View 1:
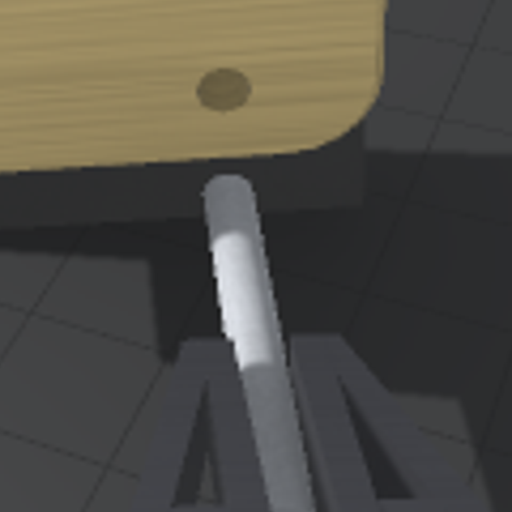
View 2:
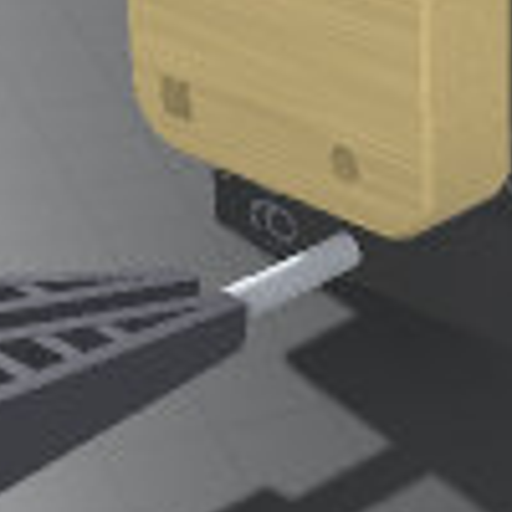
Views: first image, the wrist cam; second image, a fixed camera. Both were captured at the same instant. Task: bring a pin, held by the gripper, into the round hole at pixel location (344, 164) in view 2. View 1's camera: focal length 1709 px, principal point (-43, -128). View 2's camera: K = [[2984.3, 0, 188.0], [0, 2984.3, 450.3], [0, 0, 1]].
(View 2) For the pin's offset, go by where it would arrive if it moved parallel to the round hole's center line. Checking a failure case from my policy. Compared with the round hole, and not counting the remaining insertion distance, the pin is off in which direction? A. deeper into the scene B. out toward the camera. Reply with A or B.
A

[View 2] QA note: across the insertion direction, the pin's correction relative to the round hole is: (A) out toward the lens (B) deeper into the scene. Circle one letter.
A

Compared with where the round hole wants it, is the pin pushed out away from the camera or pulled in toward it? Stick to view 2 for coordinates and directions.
Pushed out

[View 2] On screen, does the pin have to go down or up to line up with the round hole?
Up

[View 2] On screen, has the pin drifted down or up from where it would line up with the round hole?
Down
